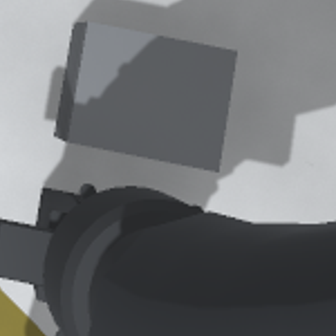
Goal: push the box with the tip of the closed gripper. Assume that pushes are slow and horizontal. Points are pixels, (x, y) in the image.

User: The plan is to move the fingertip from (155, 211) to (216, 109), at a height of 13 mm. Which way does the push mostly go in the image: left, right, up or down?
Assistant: up

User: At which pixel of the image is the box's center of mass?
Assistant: (143, 94)

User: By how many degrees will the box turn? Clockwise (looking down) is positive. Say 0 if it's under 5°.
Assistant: -43
